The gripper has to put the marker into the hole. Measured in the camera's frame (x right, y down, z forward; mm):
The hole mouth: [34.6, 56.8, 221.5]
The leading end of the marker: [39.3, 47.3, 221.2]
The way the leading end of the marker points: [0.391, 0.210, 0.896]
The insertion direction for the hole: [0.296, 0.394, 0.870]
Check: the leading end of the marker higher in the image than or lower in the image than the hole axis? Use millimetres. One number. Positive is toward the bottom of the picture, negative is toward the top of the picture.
-9

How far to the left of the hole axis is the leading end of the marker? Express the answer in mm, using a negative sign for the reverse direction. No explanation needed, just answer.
-6

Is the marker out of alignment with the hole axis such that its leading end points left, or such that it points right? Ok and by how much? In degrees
6° right

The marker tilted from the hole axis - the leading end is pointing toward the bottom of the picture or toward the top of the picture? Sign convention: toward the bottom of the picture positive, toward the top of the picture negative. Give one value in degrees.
-10
